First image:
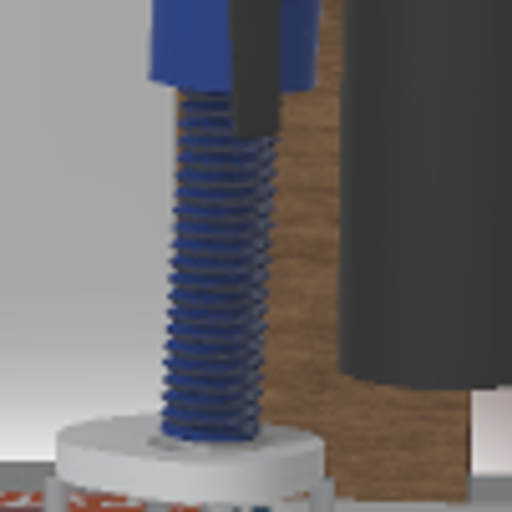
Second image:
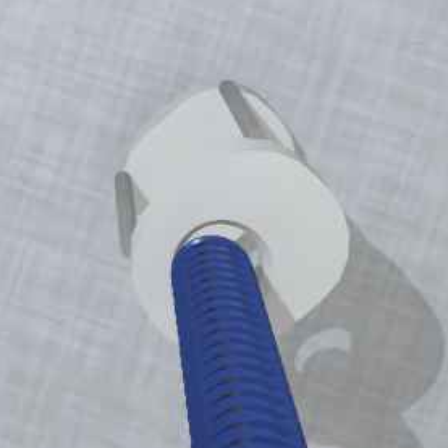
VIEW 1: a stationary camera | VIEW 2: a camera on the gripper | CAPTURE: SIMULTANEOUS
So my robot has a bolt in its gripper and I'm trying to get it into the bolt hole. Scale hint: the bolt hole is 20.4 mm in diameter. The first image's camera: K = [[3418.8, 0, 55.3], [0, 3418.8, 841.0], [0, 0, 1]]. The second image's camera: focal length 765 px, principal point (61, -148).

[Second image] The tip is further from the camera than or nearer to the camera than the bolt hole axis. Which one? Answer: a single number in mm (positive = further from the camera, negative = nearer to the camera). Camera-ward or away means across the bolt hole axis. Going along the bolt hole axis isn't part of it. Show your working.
The second image: tip at (212, 273), bolt hole at (222, 270)
The first image: tip at (209, 433), bolt hole at (210, 441)
Let g be the gap along the axis, d the offset away from the second image's camera, and s the offset to the right in the second image
s ≈ -2.5 mm
In the second image it looks -0.1 mm out along the axis: 0.51 g + 0.86 d + 0.01 s = -0.1
In the first image it looks 1.5 mm out along the axis: 0.98 g + 0.08 d + 0.17 s = 1.5
Solving: g = 2.1 mm, d = -1.3 mm
Final answer: -1.3

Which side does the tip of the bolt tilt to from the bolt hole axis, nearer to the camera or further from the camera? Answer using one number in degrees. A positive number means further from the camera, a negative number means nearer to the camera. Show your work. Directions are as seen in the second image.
If it were straight, the bolt would be seen about 31° from end-on
It's seen about 33° from end-on
Its tail end leans 33 - 31 = 2° further from the camera, so its tip points nearer to the camera
Final answer: -2

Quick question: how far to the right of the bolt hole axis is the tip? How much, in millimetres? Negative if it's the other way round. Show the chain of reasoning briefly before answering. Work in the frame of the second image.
Tip at (212, 273), bolt hole at (222, 270)
Gap along the axis ≈ 2.1 mm
Pushed straight in, it lands at (210, 268)
Its miss has a component of 10.5 px to the left
Scale that way ≈ 4.19 px/mm
Offset = 10.5 / 4.19 = 2.5 mm
Final answer: -2.5

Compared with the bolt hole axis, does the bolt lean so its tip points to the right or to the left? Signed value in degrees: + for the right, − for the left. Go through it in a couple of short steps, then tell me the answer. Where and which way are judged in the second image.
Tip at (212, 273)
30 mm back along its center line: (231, 366)
If it were straight, that would be at (237, 359)
The difference has a component of 7.6 px to the left
At about 5.08 px/mm, that's 7.6 / 5.08 = 1.5 mm
Its tail end leans asin(1.5 / 30) = 3° that way, so its tip points to the right
Final answer: 3
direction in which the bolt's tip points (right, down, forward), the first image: [-0.05, 0.94, 0.34]
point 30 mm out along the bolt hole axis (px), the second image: (249, 355)
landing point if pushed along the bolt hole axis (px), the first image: (209, 444)
